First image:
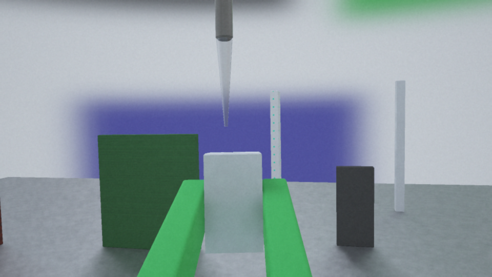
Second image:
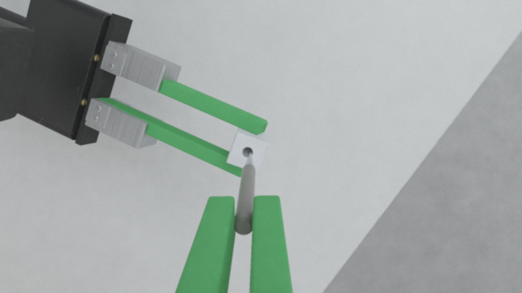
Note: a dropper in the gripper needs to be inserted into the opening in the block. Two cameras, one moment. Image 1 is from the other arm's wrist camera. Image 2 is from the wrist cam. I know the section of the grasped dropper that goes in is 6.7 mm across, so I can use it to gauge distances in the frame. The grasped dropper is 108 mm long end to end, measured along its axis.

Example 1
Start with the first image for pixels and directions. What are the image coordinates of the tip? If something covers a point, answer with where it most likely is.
x=226, y=126
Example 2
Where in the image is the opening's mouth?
x=231, y=152
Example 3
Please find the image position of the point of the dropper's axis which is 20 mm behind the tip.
x=225, y=77
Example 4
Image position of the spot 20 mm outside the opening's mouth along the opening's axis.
x=230, y=102
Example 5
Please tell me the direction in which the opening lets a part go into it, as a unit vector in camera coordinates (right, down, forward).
[0.02, 1.00, -0.02]
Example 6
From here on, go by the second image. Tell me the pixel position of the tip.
x=250, y=153
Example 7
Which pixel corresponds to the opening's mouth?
x=247, y=152
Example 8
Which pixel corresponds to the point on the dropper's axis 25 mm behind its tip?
x=249, y=164
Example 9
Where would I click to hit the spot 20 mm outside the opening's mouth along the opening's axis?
x=246, y=160
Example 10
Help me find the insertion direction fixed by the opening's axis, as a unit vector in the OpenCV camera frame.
[0.00, -0.23, 0.97]
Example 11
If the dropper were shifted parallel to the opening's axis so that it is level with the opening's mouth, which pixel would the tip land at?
x=250, y=149
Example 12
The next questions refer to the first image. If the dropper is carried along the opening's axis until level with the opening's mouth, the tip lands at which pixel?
x=226, y=152
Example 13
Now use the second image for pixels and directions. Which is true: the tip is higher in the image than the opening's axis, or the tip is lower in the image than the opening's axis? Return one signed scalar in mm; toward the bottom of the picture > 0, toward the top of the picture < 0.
-2
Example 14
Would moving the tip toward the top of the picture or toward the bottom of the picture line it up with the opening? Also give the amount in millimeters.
2 mm down
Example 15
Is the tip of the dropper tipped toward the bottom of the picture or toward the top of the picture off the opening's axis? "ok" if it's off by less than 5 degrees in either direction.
ok
